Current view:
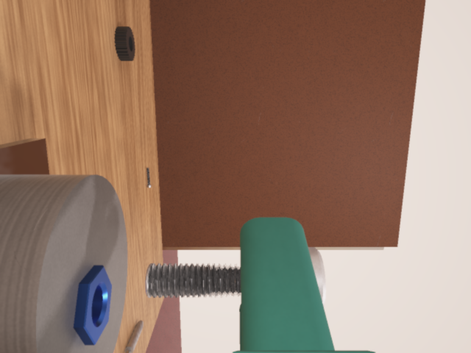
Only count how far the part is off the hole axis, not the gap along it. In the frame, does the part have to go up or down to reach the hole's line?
It has to go down in the frame.

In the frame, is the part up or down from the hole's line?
It's up from the line in the frame.

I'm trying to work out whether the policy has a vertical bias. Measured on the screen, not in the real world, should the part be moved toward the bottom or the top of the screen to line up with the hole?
Bottom

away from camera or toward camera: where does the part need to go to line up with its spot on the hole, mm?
away from camera, 6 mm

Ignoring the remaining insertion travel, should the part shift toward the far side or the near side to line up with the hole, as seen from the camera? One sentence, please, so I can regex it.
It should shift toward the far side.

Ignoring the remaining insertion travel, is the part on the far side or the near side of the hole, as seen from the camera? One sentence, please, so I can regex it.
It is on the near side.
